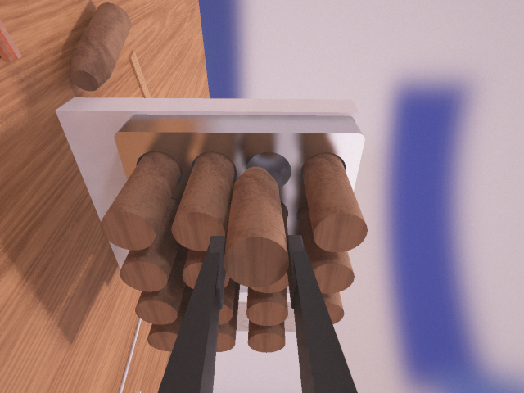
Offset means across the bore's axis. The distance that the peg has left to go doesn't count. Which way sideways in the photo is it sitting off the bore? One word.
left

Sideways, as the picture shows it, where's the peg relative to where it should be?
Too far left

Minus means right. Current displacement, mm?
9.1 mm

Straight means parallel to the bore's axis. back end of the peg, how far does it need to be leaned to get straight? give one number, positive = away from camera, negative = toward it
+7.5°

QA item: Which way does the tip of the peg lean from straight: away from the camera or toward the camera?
The tip leans 7.5° away from the camera.

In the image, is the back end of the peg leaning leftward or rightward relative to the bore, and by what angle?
Rightward, 1.7°

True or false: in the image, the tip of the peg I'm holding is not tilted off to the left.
False

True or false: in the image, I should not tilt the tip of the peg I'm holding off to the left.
True
